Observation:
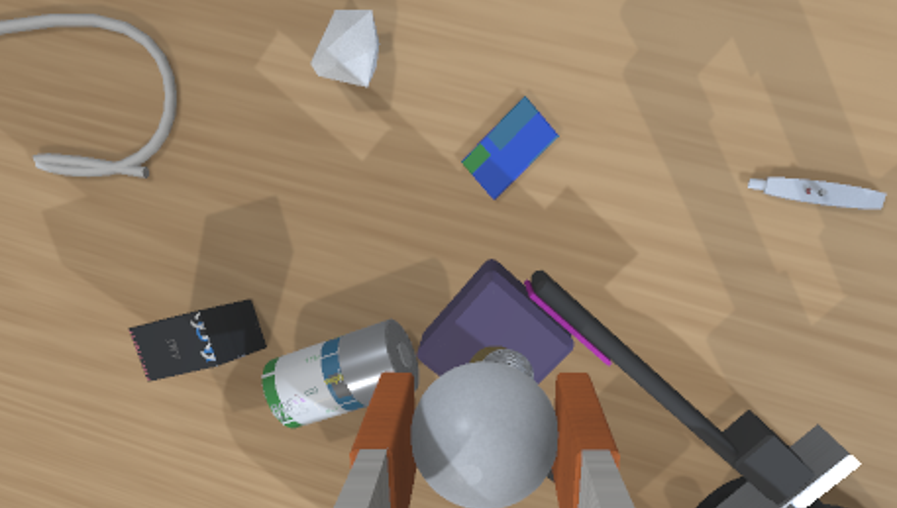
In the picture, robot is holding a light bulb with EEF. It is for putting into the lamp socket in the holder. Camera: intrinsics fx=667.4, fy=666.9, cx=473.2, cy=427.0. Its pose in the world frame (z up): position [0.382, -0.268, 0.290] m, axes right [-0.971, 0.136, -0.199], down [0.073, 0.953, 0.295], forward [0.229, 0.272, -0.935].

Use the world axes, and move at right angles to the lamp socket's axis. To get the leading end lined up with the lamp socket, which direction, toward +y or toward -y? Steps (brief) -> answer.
Move to the right ≈ -3.0 mm, along [-0.98, 0.07, -0.17]
Move further from the camera ≈ 7.6 mm, along [0.10, 0.99, -0.14]
y: -3.0 × 0.07 + 7.6 × 0.99 = 7.3 mm
So: +y
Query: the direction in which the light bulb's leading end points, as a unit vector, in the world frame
[-0.02, -0.19, -0.98]
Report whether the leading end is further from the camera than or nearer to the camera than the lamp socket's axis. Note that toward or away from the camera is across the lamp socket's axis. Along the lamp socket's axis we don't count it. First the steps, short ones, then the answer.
Leading end at [506, 374], lamp socket at [494, 371]
Gap along the axis ≈ 22.7 mm
Pushed straight in, it lands at [504, 345]
Its miss has a component of 25.8 px nearer to the camera
Scale that way ≈ 3.4 px/mm
Offset = 25.8 / 3.4 = 7.6 mm
So: nearer
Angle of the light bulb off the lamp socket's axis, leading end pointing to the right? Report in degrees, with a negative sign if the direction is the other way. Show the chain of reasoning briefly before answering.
Leading end at [506, 374]
30 mm back along its center line: [485, 431]
If it were straight, that would be at [510, 425]
The difference has a component of 25.0 px to the left
At about 4.85 px/mm, that's 25.0 / 4.85 = 5.2 mm
Its rear end leans asin(5.2 / 30) = 10° that way, so its leading end points to the right
So: 10
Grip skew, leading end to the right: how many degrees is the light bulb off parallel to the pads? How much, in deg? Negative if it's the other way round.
10
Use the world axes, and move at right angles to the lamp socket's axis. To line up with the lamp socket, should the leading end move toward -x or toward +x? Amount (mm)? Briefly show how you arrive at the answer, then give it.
Move to the right ≈ -3.0 mm, along [-0.98, 0.07, -0.17]
Move further from the camera ≈ 7.6 mm, along [0.10, 0.99, -0.14]
x: -3.0 × -0.98 + 7.6 × 0.1 = 3.7 mm
So: +x, 3.7 mm
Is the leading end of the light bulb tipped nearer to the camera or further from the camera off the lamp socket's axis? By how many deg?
nearer, 3°
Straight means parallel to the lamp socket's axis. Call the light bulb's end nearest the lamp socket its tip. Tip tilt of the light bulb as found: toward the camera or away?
As found, the tip is tilted 3° toward the camera.
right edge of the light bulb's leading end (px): [533, 374]
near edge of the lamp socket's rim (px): [493, 345]
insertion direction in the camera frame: [0.02, -0.43, 0.90]
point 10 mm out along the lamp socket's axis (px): [495, 384]
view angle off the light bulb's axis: 25°
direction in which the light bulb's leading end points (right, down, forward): [0.18, -0.47, 0.86]
